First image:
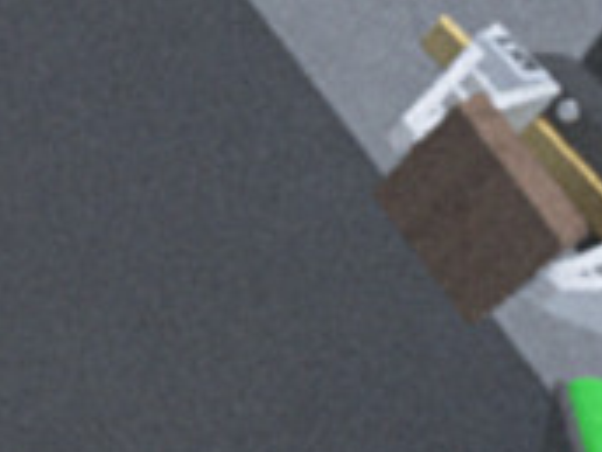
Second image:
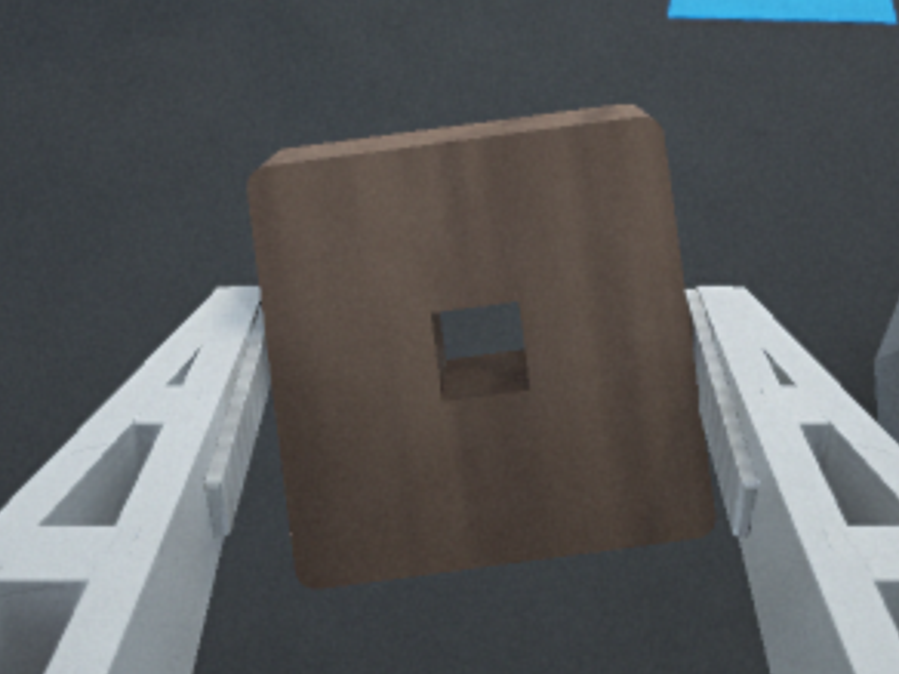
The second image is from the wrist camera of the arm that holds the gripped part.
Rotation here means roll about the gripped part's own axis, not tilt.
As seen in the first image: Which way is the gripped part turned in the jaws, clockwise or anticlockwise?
clockwise
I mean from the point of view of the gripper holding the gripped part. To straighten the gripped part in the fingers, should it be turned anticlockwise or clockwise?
clockwise
